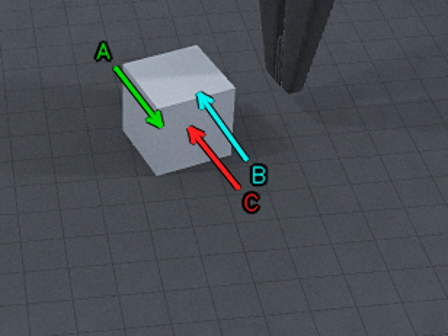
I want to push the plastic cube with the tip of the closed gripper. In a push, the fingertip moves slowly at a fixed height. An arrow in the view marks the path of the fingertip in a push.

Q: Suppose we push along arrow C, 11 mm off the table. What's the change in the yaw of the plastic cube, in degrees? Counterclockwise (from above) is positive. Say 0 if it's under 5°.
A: 0
